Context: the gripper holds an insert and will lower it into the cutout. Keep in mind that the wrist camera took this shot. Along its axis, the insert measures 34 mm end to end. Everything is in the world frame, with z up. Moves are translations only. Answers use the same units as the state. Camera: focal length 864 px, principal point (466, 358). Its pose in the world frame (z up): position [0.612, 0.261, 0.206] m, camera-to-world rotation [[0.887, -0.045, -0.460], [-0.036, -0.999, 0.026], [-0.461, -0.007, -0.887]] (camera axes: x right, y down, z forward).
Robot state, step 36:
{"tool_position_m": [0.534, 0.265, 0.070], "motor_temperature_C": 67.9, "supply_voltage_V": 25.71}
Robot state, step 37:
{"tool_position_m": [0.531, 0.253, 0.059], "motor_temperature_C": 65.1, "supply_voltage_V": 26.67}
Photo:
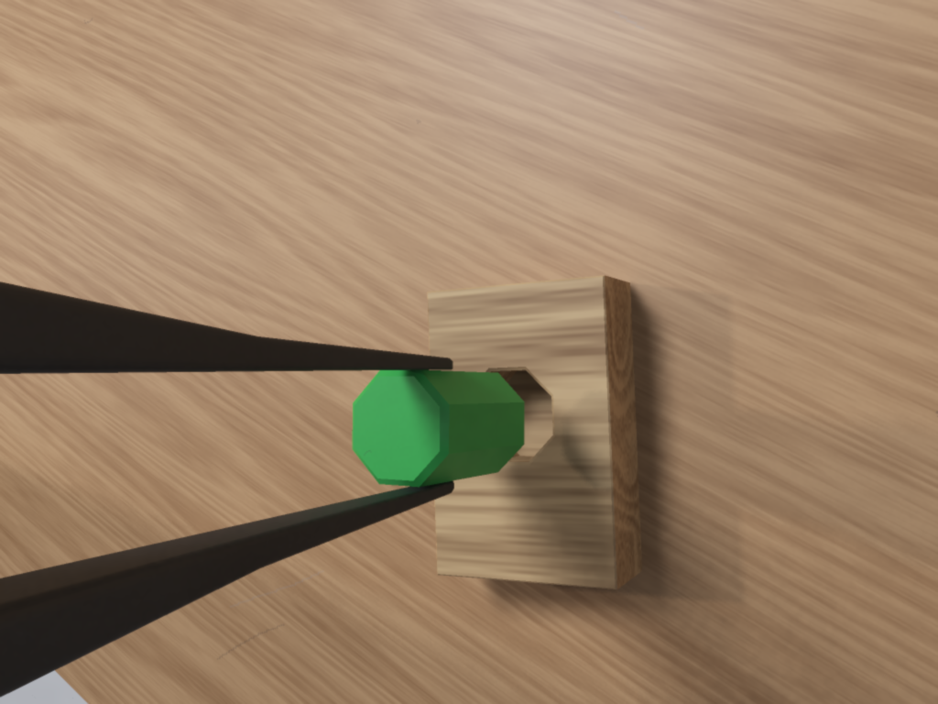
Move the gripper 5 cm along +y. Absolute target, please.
[0.531, 0.303, 0.059]

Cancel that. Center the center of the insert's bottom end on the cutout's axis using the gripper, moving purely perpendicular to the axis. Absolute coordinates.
[0.529, 0.253, 0.059]
